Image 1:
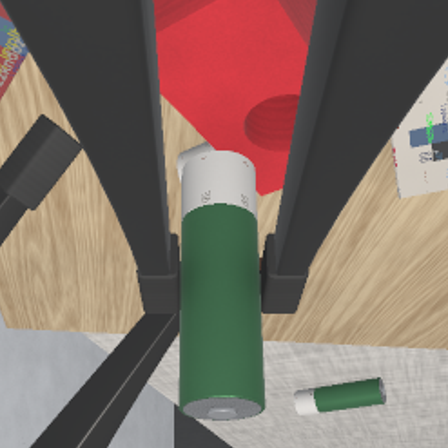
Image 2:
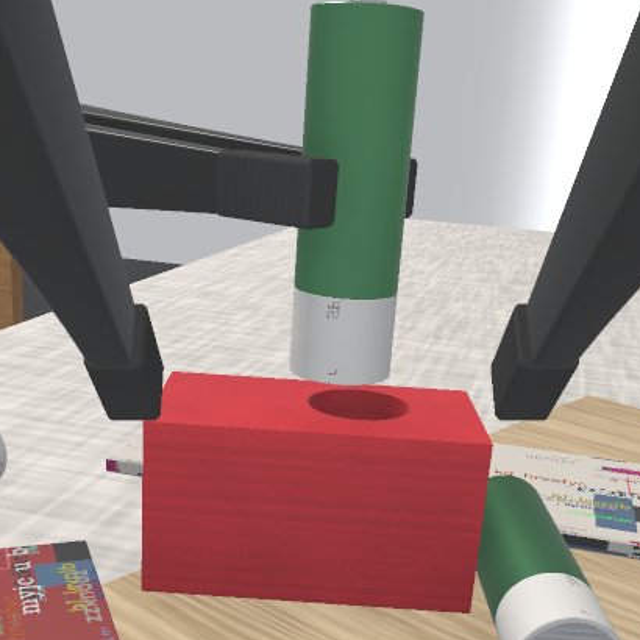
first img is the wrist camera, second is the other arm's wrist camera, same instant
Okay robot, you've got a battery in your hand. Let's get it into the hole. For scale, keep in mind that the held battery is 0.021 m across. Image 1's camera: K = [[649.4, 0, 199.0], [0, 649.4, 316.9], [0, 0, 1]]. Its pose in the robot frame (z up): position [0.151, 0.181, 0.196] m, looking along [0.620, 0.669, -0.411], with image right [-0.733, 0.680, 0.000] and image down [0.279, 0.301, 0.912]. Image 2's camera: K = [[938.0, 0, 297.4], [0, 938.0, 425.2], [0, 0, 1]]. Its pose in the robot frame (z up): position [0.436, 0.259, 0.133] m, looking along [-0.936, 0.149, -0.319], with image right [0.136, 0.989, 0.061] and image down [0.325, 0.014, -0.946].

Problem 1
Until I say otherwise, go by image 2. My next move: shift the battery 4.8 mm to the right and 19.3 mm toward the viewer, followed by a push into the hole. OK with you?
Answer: Not yet. That move goes the wrong way. Shift the battery 4.8 mm to the right and 19.3 mm away from the viewer. Then guide it straight in.
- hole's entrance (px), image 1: (285, 124)
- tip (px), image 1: (218, 172)
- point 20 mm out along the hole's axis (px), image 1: (289, 182)
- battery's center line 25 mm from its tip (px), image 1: (219, 248)
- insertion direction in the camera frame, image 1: [0.00, -0.91, 0.41]
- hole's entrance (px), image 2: (358, 404)
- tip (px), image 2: (339, 372)
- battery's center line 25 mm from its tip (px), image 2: (348, 252)
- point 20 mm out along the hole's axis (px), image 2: (365, 319)
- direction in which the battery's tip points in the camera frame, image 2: [-0.06, 0.95, 0.32]
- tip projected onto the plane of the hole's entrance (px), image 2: (334, 428)
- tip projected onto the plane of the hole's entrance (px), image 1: (218, 137)
